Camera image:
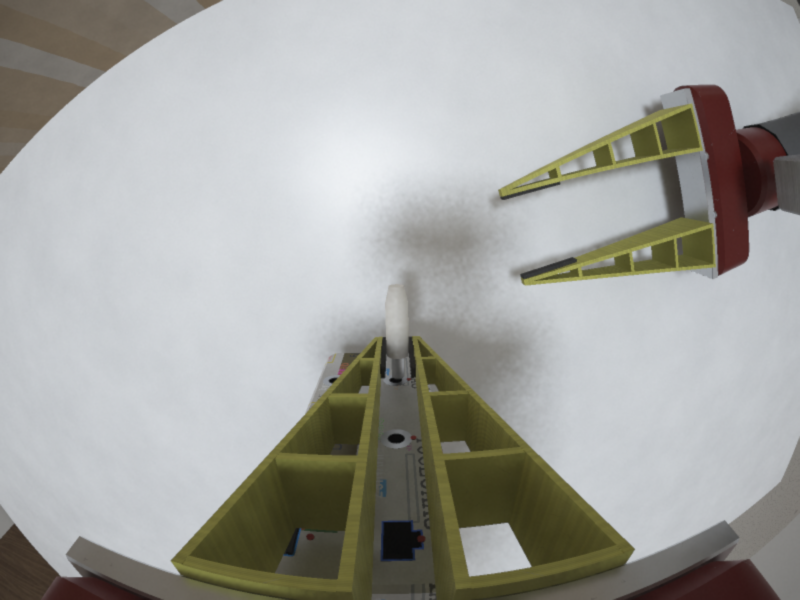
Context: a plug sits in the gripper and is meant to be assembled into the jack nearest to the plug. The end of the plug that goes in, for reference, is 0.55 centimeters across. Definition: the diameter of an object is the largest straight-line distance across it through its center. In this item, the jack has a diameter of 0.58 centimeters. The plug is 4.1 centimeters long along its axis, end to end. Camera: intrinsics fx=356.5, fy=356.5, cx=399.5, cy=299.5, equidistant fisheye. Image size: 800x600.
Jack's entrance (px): [395, 380]
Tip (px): [398, 377]
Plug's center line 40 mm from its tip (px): [396, 288]
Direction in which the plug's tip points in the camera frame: [0.02, 0.96, 0.26]
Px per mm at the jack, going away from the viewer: 1.1
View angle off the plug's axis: 62°
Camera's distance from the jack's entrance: 15.7 cm
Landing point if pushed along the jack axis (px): [398, 379]

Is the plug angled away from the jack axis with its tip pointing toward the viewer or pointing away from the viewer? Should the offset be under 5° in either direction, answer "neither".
neither

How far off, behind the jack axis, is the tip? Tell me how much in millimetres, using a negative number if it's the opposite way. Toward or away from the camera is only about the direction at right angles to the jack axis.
0
